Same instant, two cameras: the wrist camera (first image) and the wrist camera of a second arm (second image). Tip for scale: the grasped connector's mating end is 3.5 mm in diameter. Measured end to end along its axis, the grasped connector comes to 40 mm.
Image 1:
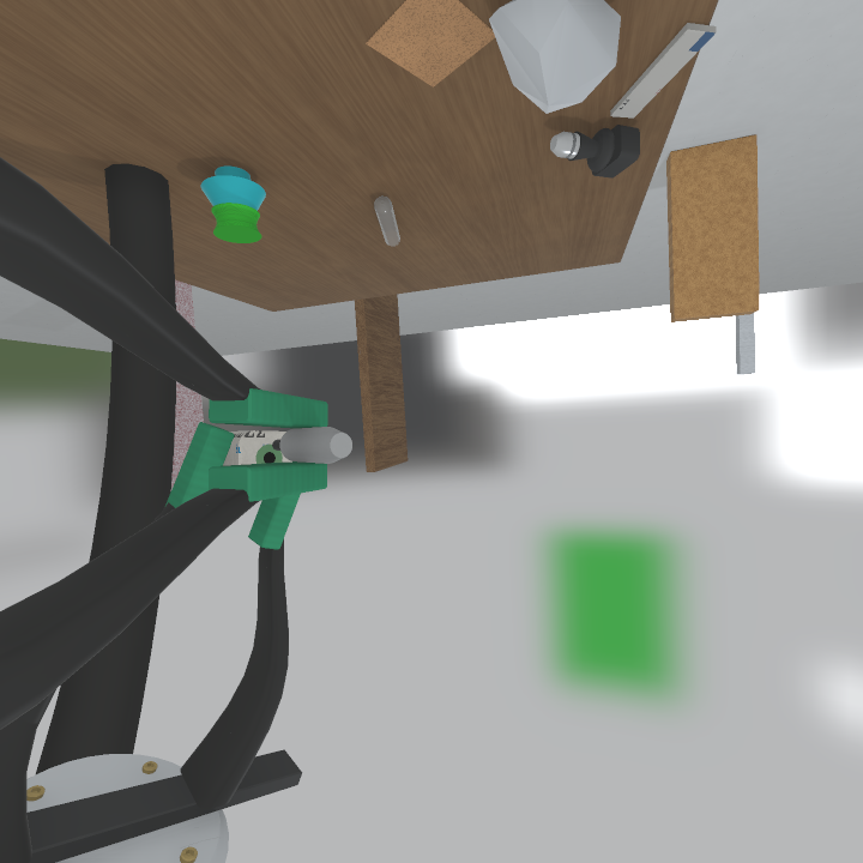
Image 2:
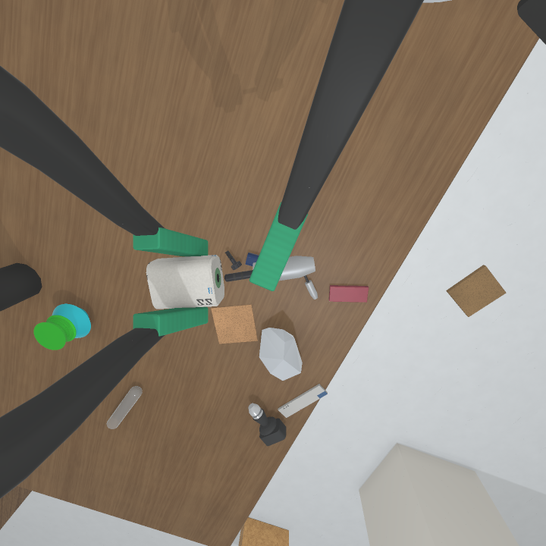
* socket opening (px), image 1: [269, 458]
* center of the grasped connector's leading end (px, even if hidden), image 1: [277, 445]
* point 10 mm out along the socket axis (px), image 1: [285, 459]
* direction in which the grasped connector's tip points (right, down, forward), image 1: [-0.66, 0.00, 0.75]
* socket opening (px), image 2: [218, 277]
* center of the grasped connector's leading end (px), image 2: [225, 278]
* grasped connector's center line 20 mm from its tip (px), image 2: [268, 271]
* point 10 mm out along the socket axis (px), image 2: [240, 276]
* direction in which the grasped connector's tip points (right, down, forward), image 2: [-0.98, 0.15, 0.12]
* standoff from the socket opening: 2.0 mm
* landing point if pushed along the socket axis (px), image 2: [220, 278]
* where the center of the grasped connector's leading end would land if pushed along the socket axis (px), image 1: [273, 445]

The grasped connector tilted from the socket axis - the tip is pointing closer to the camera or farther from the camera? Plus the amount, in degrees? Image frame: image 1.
6° farther

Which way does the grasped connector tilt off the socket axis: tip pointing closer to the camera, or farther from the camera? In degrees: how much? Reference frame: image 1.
6° farther

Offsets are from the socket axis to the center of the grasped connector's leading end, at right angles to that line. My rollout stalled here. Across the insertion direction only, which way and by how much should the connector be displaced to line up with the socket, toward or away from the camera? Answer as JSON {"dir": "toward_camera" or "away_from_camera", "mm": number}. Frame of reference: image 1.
{"dir": "toward_camera", "mm": 1.3}

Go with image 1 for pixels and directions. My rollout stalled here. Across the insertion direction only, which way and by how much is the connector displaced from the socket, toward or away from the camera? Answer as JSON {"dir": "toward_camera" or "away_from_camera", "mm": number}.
{"dir": "away_from_camera", "mm": 1.3}
